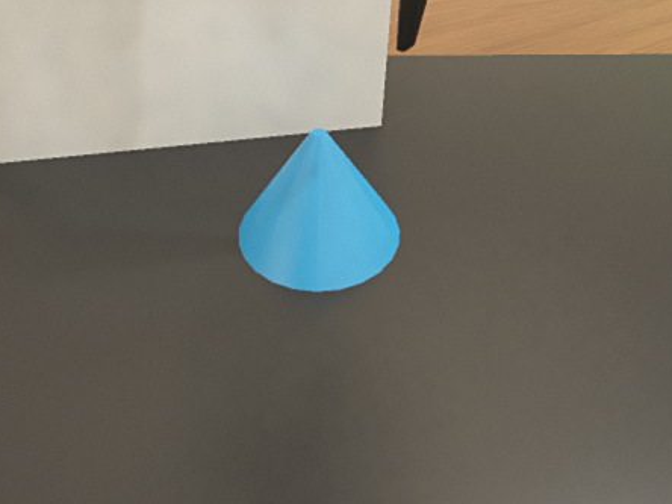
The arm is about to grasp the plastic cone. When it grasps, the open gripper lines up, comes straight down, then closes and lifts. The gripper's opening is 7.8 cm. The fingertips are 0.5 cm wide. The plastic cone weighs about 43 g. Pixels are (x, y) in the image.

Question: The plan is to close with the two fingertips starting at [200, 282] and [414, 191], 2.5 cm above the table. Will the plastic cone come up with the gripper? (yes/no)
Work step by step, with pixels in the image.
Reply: Way in: clear.
Between the pads: nothing. They close 0.7 cm to the side of it.
Answer: no
